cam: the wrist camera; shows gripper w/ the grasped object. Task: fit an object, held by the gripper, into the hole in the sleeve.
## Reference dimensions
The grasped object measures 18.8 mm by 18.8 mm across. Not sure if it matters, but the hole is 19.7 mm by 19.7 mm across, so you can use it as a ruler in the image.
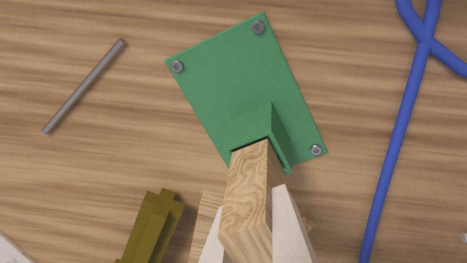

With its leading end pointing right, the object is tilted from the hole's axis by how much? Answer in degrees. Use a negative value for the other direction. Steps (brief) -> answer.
Leading end at (258,160)
50 mm back along its center line: (253,233)
If it were straight, that would be at (253,233)
The difference has a component of 0.1 px right
At about 2.69 px/mm, that's 0.1 / 2.69 = 0.0 mm
Its rear end leans asin(0.0 / 50) = 0° that way
=> 0
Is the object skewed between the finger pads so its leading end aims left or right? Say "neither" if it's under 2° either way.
neither
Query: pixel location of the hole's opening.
(257,160)
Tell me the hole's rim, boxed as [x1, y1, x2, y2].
[230, 137, 285, 182]
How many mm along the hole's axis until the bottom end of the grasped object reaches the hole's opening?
0.2 mm
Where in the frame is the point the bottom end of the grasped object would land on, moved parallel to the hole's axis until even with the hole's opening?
(258,160)
